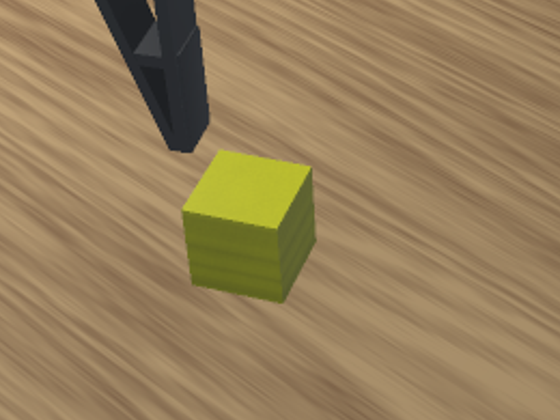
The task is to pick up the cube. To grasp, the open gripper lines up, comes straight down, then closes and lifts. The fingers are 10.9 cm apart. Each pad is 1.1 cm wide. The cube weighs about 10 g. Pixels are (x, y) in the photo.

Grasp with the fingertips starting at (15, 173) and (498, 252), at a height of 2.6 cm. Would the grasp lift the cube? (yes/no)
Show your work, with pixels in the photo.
Way in: clear.
Between the pads: nothing. They close 0.4 cm short of it.
Answer: no
